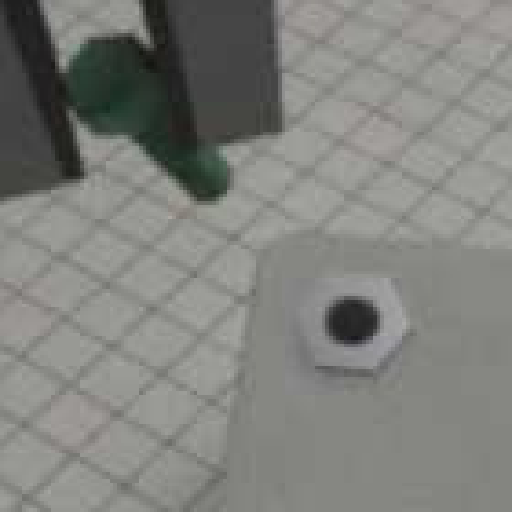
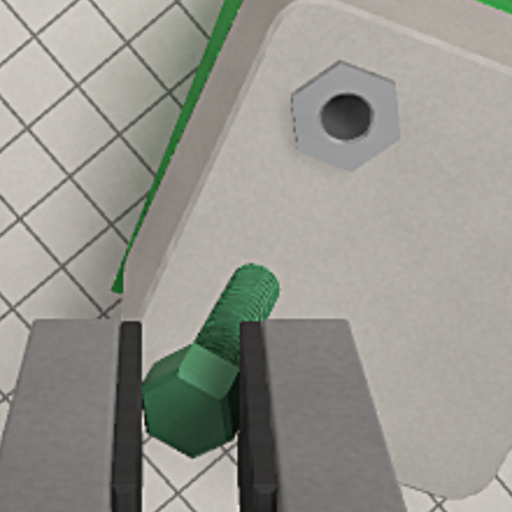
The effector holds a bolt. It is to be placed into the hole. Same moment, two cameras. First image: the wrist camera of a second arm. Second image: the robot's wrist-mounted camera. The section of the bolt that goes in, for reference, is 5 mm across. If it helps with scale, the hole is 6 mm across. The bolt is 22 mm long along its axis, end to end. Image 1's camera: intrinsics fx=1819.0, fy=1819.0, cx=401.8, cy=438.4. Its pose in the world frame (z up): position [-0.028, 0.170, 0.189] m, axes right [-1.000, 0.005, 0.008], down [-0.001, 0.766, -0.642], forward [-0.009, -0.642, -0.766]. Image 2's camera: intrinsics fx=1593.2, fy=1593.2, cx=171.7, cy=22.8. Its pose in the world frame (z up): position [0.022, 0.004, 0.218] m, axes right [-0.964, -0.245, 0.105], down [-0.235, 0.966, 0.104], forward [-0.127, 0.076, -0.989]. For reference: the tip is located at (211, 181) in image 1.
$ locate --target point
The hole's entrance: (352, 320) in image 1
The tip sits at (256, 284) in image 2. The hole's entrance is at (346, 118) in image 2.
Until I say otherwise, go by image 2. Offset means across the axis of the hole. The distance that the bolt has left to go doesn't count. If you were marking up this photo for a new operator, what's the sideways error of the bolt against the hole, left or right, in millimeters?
Left, 12.3 mm
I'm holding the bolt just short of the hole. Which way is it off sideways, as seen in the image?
Left.
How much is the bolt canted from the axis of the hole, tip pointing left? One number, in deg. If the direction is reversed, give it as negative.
-18
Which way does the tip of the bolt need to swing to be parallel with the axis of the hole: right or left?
Left
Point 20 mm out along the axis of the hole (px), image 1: (342, 233)
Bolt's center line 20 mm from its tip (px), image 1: (114, 84)
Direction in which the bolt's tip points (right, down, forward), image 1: [0.33, 0.29, 0.90]
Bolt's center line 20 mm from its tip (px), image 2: (192, 401)
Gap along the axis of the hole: 36.9 mm
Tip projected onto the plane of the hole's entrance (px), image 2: (240, 124)
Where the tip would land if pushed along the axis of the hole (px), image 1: (250, 352)
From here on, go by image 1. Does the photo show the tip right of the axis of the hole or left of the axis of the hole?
Left
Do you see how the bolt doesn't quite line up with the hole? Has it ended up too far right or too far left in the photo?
It's ended up too far left.
